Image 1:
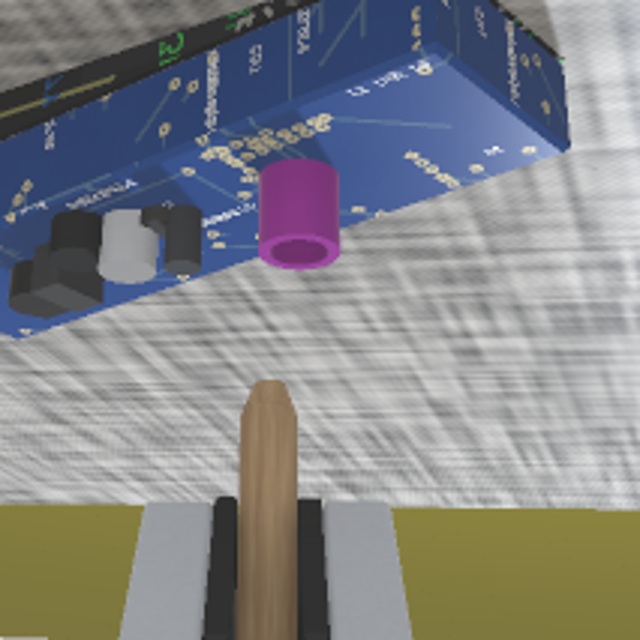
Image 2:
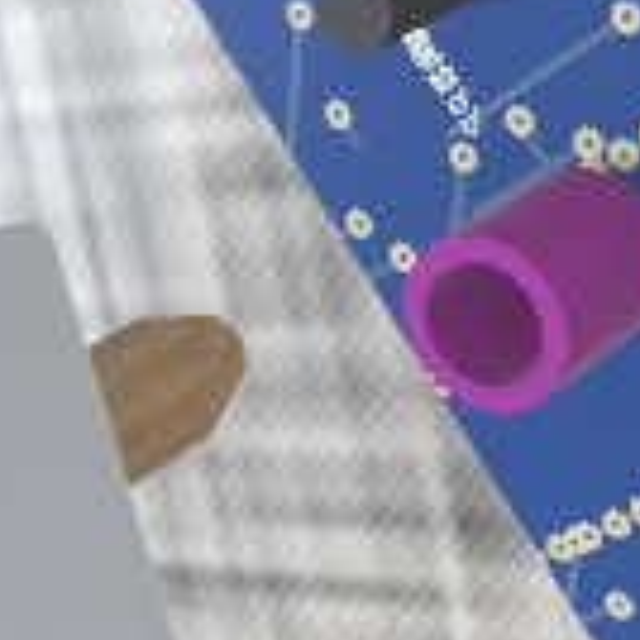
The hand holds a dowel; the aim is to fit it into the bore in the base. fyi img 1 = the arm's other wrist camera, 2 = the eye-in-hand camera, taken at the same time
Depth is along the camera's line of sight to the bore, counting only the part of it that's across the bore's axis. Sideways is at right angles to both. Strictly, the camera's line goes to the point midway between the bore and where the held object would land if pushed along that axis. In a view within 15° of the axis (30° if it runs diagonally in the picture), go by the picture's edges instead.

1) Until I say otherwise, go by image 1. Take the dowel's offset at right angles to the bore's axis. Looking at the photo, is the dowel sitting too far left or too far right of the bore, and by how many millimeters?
Too far left, 3.1 mm
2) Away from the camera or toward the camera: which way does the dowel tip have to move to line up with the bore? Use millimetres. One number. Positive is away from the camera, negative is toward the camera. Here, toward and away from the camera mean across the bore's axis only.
-5.2
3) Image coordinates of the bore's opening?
(299, 252)
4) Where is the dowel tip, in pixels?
(269, 384)
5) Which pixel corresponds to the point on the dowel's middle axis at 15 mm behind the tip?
(267, 519)
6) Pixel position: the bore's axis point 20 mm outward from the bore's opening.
(298, 424)
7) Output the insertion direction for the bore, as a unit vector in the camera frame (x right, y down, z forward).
[-0.01, -0.88, 0.47]
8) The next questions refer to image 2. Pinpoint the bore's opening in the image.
(483, 325)
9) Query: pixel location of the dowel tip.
(216, 350)
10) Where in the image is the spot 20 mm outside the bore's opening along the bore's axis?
(222, 501)
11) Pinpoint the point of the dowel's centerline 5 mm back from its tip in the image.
(146, 393)
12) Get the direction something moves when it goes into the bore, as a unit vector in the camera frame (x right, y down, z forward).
[0.71, -0.44, 0.55]
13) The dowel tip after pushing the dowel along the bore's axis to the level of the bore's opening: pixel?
(391, 242)
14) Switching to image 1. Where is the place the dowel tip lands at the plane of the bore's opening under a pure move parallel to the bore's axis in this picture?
(270, 272)
